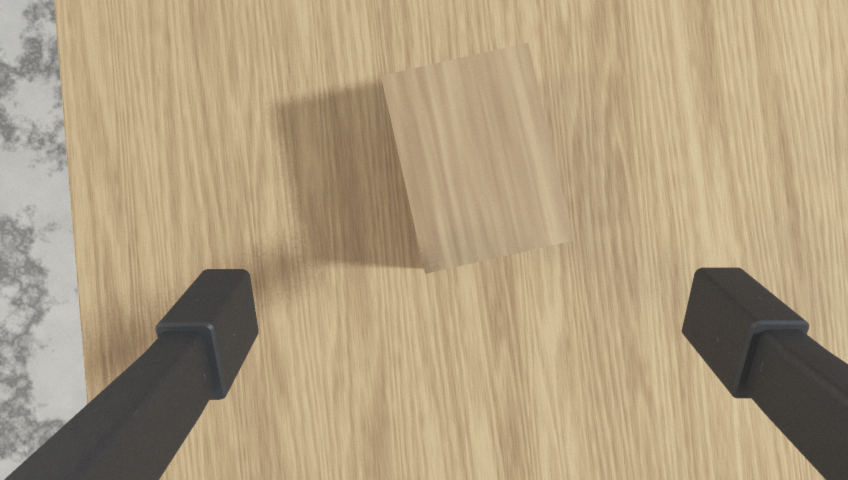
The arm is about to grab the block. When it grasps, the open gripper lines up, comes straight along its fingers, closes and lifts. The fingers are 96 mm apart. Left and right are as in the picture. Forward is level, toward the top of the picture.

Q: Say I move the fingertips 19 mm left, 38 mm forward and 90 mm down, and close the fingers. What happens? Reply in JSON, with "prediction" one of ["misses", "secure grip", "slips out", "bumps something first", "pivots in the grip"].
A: {"prediction": "bumps something first"}
